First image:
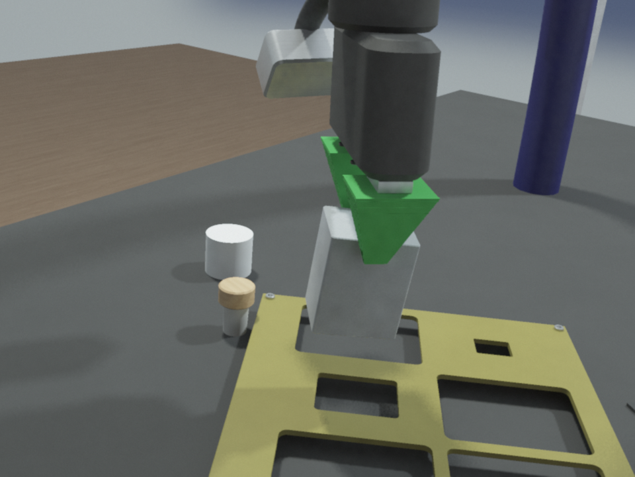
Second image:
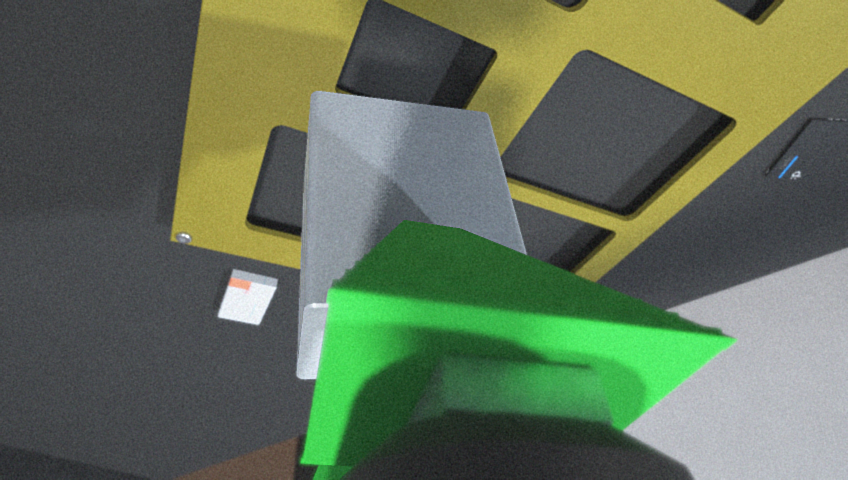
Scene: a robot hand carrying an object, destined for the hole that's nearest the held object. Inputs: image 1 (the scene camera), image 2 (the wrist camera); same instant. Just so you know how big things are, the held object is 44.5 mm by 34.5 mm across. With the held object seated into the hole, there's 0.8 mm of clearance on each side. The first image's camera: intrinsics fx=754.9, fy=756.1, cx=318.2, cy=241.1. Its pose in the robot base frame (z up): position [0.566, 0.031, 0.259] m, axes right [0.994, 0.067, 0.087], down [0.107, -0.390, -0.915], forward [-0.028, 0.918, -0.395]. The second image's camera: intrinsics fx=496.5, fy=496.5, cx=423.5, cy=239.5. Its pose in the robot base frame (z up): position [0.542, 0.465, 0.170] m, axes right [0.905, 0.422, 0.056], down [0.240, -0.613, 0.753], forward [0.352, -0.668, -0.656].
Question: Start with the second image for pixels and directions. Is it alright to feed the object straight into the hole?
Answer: No. Swing the object's rear end 3° to the left and 6° nearer to the camera, pivoting on its leading end. Roll it 11° clockwise, as seen from its rear end. Shift the object 8.2 mm to the right and 4.7 mm further from the camera. Then slide it straight in.
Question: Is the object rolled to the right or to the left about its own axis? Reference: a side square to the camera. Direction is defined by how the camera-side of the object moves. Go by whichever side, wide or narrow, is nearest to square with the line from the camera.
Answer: right
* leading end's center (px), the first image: (349, 317)
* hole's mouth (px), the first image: (357, 394)
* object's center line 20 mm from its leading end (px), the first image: (356, 286)
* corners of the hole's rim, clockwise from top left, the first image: (318, 372), (397, 381), (399, 418), (313, 409)
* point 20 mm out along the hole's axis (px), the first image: (360, 363)
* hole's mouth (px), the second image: (414, 72)
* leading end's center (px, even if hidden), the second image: (391, 151)
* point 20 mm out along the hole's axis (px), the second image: (417, 106)
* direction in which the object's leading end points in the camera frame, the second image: [-0.11, -0.81, 0.57]
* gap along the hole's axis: 47.3 mm
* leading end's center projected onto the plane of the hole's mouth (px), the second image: (389, 61)
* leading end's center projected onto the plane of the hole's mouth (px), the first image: (340, 391)
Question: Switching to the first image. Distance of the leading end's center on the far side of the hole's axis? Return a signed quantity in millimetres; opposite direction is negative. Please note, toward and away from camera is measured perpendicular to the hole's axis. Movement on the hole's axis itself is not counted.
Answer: +0.3
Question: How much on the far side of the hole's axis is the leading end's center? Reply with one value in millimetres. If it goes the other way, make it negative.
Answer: +0.3
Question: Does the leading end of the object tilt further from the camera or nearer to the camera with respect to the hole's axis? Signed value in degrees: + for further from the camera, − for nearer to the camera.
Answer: +4
